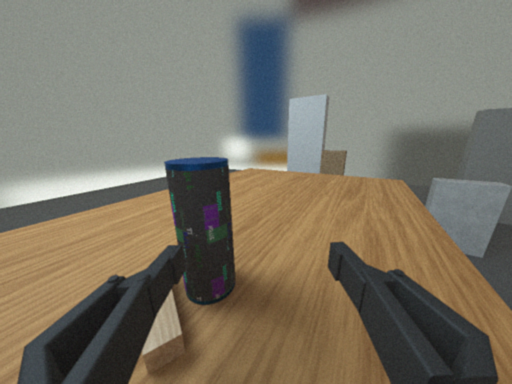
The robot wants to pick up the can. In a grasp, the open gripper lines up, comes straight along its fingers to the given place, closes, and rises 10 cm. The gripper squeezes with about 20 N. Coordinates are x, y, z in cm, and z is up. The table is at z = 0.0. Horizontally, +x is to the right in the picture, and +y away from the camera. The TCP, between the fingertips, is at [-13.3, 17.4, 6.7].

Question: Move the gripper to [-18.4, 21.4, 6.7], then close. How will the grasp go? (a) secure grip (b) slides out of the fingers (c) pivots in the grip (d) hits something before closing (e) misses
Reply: a
